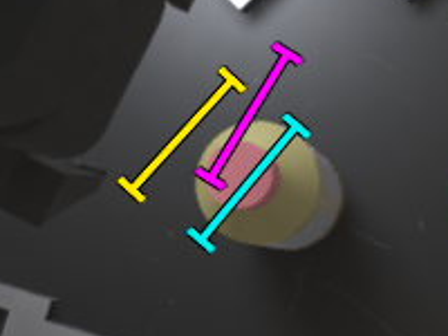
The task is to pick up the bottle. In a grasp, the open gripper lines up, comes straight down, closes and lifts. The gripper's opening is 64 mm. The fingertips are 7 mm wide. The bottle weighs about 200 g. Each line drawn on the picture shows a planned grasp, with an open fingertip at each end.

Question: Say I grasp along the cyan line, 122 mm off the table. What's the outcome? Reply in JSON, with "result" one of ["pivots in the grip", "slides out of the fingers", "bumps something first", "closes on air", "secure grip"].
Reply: {"result": "secure grip"}
